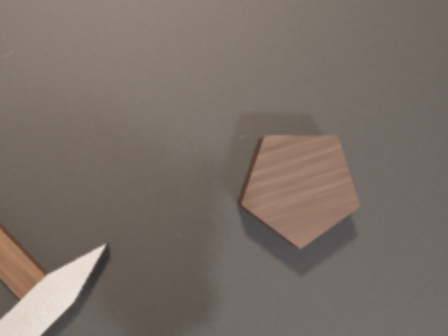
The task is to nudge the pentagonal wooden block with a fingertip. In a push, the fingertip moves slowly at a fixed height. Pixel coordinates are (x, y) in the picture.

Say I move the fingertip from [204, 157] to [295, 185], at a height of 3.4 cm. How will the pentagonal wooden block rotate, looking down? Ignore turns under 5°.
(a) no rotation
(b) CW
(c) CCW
a
